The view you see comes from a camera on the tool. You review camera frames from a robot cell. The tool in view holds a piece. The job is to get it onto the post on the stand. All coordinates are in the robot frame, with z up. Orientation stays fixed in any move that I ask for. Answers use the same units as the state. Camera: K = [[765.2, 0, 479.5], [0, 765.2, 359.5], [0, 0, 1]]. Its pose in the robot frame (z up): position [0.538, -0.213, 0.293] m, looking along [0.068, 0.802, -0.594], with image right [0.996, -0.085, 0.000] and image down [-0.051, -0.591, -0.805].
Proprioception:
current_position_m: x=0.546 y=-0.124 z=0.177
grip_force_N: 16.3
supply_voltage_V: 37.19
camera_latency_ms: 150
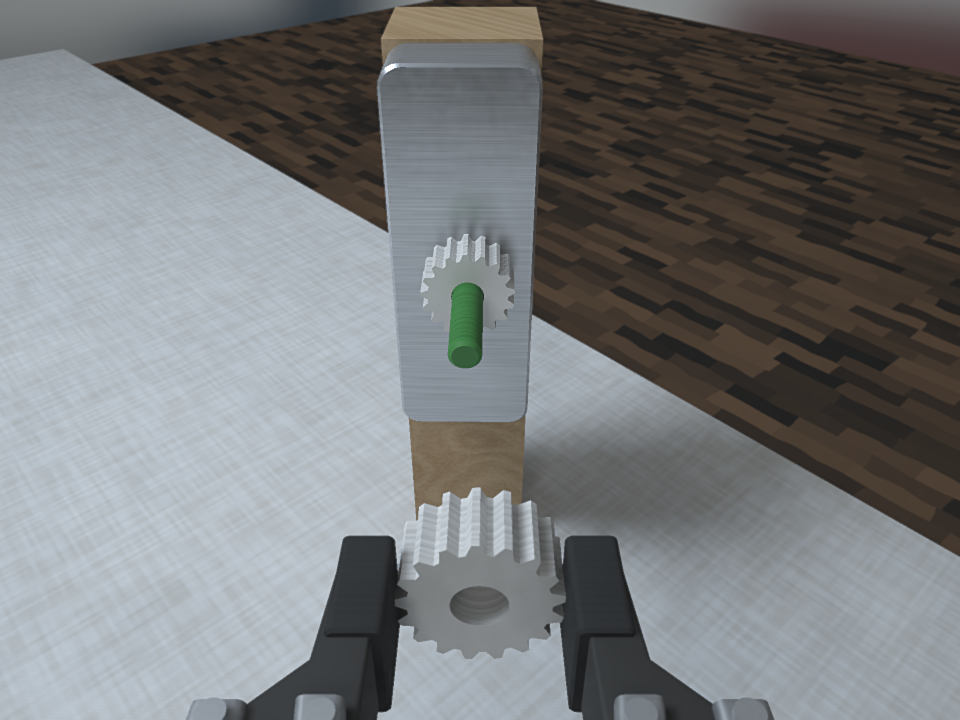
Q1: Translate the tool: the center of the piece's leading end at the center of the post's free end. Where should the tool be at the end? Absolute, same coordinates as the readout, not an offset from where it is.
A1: x=0.548 y=-0.043 z=0.163
